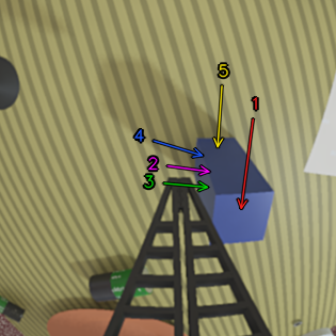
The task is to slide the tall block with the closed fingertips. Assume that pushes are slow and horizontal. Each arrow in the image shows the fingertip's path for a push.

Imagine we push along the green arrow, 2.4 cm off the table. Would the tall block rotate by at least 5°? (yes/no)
yes
